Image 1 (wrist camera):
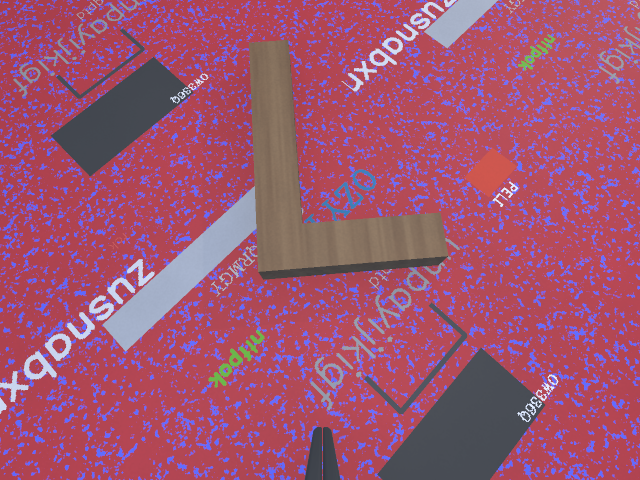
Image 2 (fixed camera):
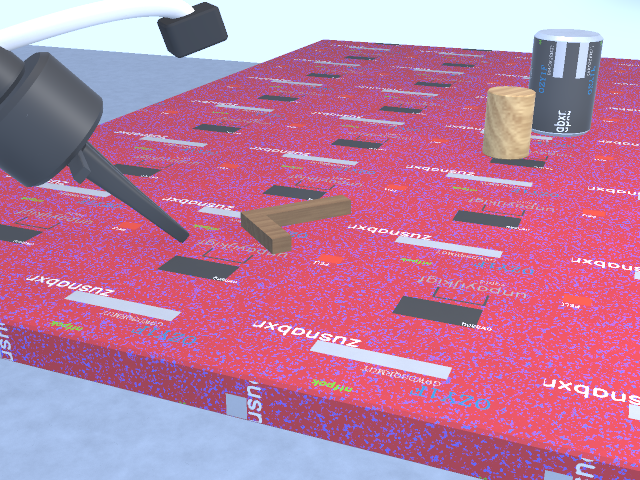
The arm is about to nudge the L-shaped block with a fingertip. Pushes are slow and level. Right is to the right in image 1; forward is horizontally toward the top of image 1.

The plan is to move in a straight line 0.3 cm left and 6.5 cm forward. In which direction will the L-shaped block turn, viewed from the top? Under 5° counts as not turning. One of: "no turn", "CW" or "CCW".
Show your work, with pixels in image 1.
The push goes from (322, 435) to (313, 232).
In image 1, it goes mostly up.
The center of mass is at (307, 182).
The push's line passes through the center of mass.
Pushing up, through the center of mass, slides it with almost no turn.
Answer: no turn
